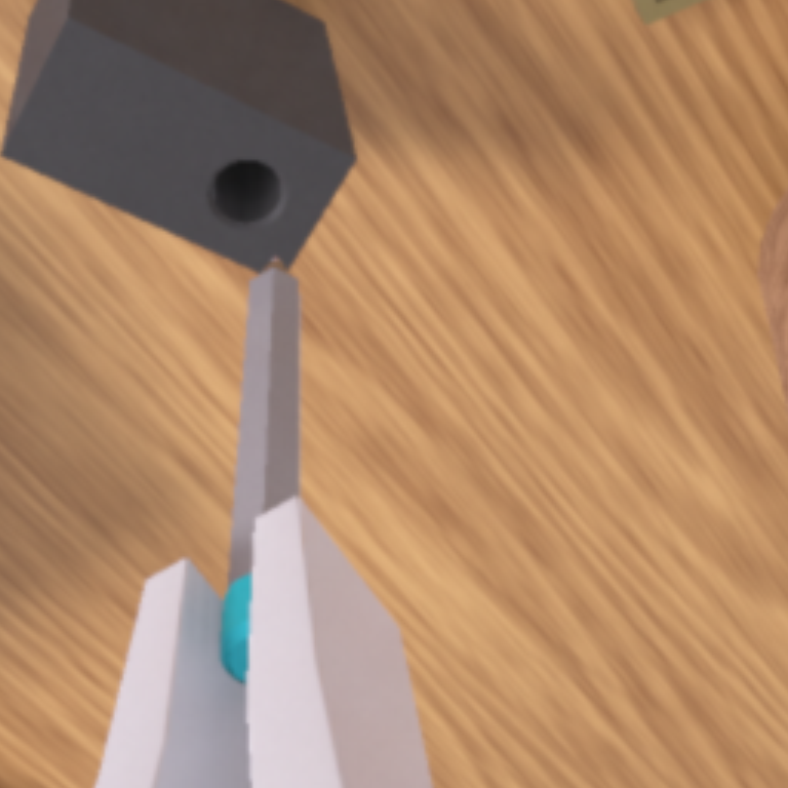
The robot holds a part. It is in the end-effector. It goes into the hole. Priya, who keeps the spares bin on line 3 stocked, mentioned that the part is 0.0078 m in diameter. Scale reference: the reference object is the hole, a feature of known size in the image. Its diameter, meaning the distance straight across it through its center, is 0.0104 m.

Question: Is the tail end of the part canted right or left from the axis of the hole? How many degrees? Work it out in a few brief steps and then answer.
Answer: Leading end at (276, 260)
50 mm back along its center line: (270, 421)
If it were straight, that would be at (300, 458)
The difference has a component of 25.8 px left
At about 8.41 px/mm, that's 25.8 / 8.41 = 3.1 mm
Its tail end leans asin(3.1 / 50) = 4° that way, so its leading end points right
=> 4° left

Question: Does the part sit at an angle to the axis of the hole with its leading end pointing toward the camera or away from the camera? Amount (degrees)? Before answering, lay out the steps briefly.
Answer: If it were straight, the part would be seen about 29° from end-on
It's seen about 22° from end-on
Its tail end leans 29 - 22 = 7° toward the camera, so its leading end points away from the camera
=> 7° away

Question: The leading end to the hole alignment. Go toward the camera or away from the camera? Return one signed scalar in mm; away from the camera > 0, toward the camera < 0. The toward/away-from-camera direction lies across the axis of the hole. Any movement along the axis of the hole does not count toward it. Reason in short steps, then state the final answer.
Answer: Leading end at (276, 260), hole at (247, 193)
Gap along the axis ≈ 9.3 mm
Pushed straight in, it lands at (272, 230)
Its miss has a component of 39.4 px away from the camera
Scale that way ≈ 6.01 px/mm
Offset = 39.4 / 6.01 = 6.6 mm
=> -6.6
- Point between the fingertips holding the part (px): (273, 605)
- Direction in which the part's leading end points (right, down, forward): [0.00, -0.47, 0.88]
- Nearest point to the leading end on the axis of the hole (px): (250, 222)
